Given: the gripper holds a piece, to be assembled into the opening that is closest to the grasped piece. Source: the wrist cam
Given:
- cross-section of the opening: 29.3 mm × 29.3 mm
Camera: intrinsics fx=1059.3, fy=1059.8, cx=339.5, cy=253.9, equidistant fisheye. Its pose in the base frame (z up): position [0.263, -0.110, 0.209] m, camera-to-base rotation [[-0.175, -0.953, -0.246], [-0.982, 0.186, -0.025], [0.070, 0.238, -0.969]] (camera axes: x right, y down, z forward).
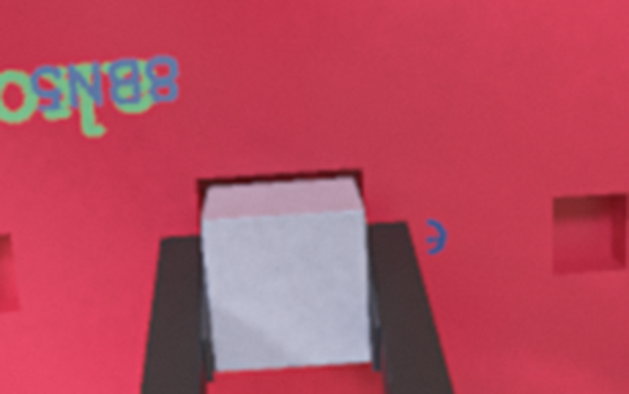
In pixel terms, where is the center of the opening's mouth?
x=284, y=254
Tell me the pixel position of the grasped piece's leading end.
x=285, y=251
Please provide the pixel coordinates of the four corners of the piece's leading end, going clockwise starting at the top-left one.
x=209, y=187, x=352, y=178, x=358, y=313, x=221, y=322
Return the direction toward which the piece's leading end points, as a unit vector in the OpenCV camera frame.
[-0.07, -0.28, 0.96]
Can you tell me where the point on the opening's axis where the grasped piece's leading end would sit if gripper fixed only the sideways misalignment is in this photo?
x=284, y=257
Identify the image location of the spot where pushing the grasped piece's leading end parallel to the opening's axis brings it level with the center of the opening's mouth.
x=284, y=248
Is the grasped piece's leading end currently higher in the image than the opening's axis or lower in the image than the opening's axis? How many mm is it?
higher, 1 mm
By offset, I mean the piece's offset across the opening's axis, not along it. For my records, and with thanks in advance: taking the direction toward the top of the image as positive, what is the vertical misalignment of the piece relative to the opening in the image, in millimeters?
+1 mm
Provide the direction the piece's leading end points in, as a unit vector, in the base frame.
[0.04, -0.01, -1.00]
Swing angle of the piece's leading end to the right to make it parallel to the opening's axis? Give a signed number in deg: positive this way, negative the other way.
0
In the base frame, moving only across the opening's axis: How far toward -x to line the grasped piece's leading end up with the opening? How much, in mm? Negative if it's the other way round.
1
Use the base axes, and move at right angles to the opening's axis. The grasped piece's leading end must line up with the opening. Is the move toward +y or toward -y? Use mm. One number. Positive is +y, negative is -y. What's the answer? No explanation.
0
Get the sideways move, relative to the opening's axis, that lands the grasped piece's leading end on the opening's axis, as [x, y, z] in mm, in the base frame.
[-1.1, 0.3, 0.0]
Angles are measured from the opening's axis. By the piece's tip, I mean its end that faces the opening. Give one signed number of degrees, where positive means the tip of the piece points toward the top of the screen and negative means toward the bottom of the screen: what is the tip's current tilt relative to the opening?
2
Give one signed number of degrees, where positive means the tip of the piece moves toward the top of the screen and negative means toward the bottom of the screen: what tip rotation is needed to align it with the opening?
-2
